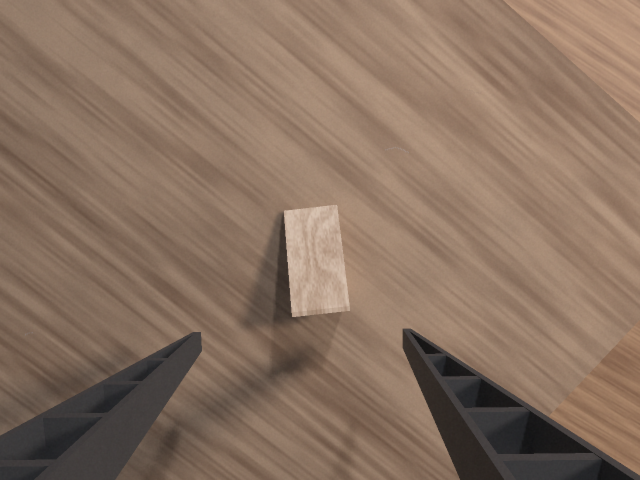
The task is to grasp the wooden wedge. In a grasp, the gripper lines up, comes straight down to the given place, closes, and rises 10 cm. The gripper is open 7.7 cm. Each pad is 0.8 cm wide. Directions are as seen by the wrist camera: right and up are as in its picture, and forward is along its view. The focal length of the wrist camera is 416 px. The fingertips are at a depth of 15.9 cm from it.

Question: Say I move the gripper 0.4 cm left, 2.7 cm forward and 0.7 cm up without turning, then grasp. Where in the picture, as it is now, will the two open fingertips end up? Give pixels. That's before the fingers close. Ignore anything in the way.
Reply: (209, 311) and (380, 308)

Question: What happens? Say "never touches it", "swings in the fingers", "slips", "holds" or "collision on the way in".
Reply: slips
